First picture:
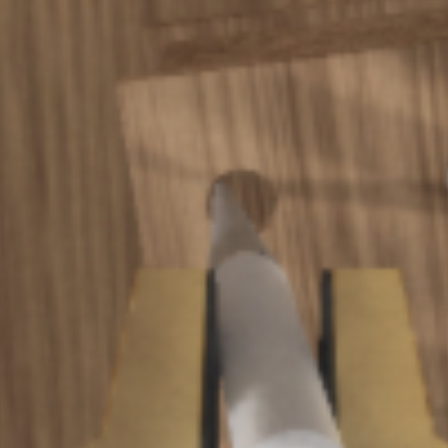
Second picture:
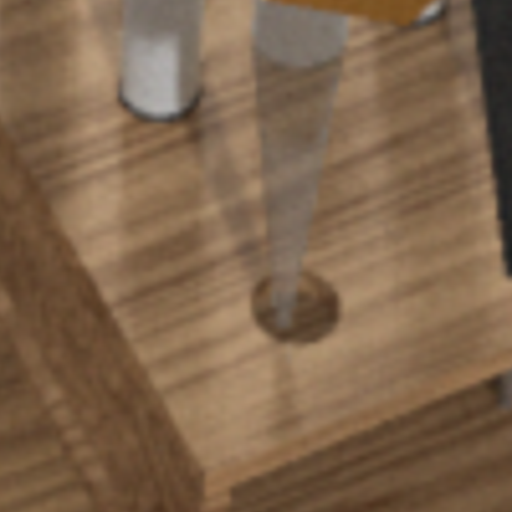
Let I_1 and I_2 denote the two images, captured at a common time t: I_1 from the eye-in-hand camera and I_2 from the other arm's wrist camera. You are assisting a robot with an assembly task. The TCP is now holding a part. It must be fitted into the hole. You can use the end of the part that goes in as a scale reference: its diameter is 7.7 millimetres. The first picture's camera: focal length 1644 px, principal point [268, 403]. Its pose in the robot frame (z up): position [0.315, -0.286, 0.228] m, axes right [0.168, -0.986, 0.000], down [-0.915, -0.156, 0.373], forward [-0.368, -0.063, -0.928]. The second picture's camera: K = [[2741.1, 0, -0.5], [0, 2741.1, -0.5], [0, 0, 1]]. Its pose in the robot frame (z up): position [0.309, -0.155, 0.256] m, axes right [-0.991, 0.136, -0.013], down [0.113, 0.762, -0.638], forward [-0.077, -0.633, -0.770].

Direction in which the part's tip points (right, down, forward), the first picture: [-0.09, -0.38, 0.92]
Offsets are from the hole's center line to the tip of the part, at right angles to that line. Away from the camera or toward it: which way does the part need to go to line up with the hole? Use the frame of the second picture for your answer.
away
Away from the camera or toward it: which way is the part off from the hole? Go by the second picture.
toward
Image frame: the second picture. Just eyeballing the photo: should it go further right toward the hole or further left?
It should go further right.
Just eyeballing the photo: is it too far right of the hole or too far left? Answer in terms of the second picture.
It's too far left.
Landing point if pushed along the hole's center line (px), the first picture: [221, 184]
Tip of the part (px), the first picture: [221, 188]
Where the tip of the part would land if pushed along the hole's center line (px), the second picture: [280, 333]
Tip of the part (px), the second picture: [282, 320]
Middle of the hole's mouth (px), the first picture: [241, 204]
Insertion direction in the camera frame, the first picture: [0.00, -0.37, 0.93]
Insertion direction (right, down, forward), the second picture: [0.01, 0.64, 0.77]
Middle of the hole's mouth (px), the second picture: [295, 306]
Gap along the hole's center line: 2.1 mm
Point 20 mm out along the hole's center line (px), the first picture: [239, 253]
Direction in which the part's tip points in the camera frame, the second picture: [0.04, 0.70, 0.71]
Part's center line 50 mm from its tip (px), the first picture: [258, 335]
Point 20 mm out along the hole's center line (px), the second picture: [311, 180]
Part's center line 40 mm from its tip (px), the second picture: [300, 15]
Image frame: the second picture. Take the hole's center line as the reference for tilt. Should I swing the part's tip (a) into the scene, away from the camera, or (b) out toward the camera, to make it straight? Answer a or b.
a
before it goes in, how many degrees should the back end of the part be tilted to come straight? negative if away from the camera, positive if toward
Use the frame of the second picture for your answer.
+4.8°
